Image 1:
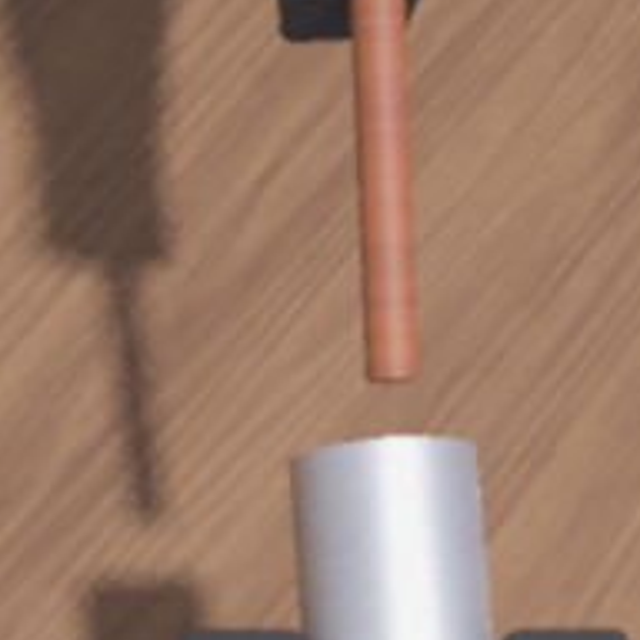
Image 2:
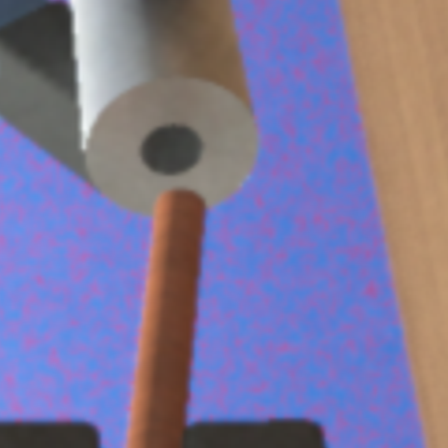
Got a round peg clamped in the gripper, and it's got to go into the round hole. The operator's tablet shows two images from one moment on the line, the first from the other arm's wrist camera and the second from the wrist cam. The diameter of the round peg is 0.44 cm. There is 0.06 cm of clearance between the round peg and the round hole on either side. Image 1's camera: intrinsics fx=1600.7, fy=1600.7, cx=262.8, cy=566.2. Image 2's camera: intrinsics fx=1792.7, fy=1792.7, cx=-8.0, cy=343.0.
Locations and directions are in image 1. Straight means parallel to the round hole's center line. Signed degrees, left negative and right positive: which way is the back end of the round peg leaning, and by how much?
+2°

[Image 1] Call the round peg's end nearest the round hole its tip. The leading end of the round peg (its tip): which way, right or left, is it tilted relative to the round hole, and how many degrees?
Left, 2°

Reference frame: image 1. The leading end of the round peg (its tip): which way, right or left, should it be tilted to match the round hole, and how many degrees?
Right, 2°

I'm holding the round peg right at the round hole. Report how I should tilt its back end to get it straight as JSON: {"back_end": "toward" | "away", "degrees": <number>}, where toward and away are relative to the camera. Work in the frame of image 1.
{"back_end": "away", "degrees": 8}

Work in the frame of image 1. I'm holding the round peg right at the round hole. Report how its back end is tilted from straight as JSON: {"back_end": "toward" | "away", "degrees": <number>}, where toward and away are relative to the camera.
{"back_end": "toward", "degrees": 8}

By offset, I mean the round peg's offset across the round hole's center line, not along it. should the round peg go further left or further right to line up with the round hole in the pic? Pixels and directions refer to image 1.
further left

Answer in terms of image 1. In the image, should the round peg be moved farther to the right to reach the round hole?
No

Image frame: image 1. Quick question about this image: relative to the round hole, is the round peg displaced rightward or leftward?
It's displaced rightward.

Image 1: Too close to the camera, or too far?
Too far.

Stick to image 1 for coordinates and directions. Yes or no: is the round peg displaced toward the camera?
No
